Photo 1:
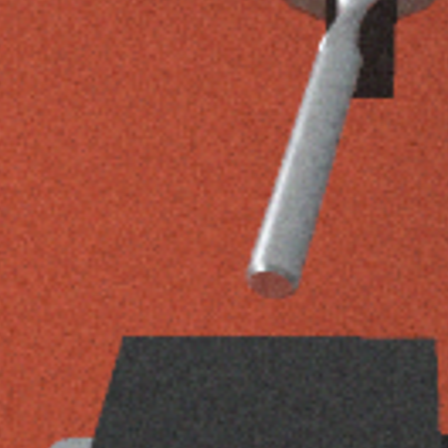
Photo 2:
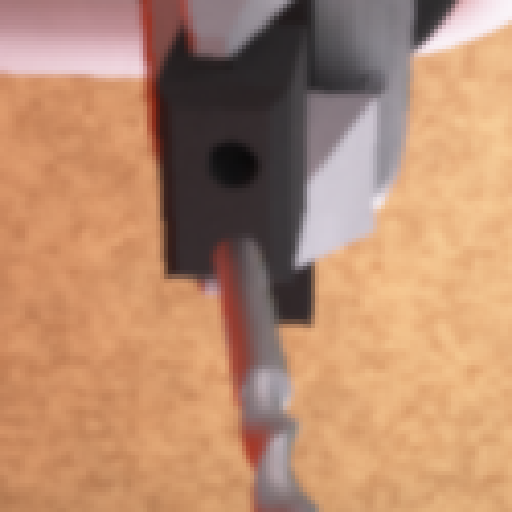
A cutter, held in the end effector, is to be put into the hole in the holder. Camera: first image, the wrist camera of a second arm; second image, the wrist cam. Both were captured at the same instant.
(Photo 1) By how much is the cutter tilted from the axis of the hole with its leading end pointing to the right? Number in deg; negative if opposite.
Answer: -8

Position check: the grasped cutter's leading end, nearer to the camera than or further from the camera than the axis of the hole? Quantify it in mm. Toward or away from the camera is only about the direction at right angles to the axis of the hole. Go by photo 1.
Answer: Nearer, 1.2 mm

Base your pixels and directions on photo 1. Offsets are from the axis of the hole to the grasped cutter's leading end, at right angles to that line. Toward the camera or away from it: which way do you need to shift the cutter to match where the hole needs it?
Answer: Away
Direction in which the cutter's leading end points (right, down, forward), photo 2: [-0.20, -0.27, 0.94]
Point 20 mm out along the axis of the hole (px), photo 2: (207, 246)
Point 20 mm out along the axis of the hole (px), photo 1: (337, 248)
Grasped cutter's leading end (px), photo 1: (270, 285)
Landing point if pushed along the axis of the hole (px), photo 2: (249, 211)
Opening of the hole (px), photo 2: (233, 165)
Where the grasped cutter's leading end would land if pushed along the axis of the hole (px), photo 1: (259, 360)
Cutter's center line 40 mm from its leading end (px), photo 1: (344, 41)

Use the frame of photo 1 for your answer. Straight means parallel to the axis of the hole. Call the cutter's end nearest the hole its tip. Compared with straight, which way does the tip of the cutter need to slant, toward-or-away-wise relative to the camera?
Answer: Toward the camera

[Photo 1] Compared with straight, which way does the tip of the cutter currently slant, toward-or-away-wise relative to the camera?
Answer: Away from the camera
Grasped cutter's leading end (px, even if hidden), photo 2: (237, 256)
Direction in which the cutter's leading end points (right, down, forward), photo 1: [-0.16, 0.66, -0.73]
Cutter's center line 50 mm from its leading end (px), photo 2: (277, 466)
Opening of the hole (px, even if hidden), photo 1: (328, 375)
